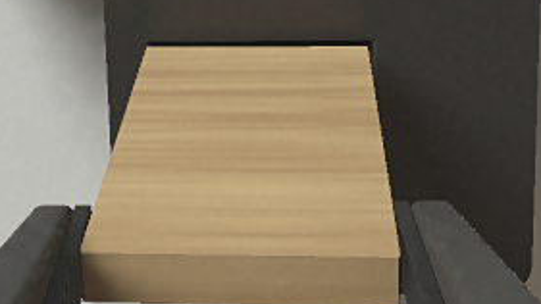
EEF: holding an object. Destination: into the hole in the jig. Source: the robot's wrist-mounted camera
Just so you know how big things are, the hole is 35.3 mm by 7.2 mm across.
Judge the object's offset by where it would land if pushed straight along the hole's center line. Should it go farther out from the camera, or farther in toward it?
Farther out from the camera, 1.1 mm.

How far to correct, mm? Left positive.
-0.7 mm

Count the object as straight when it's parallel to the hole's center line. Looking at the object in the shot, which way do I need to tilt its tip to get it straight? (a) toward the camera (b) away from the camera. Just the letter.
b

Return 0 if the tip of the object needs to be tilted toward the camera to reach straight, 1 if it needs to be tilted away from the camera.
1
